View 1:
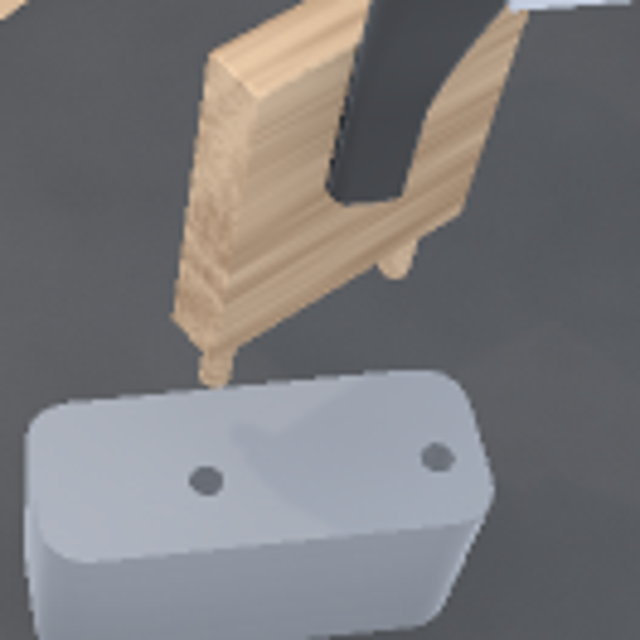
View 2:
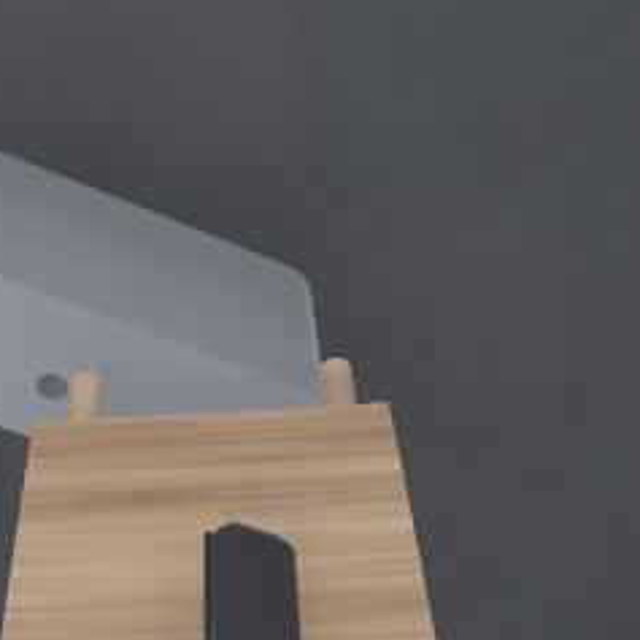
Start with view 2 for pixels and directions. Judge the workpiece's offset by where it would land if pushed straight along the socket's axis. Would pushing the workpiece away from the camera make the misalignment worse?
No
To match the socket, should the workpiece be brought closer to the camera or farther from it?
Farther
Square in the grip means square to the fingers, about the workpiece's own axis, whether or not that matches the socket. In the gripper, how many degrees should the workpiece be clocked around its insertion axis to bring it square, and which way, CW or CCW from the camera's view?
29° CW
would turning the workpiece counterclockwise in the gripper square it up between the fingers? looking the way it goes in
no
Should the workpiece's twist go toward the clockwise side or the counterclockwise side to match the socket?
clockwise
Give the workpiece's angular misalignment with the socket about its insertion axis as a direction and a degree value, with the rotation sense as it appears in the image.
anticlockwise 29 deg
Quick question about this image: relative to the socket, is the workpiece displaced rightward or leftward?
It's displaced rightward.
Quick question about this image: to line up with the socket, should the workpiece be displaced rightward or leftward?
It should be displaced leftward.
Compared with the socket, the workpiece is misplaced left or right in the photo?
Right
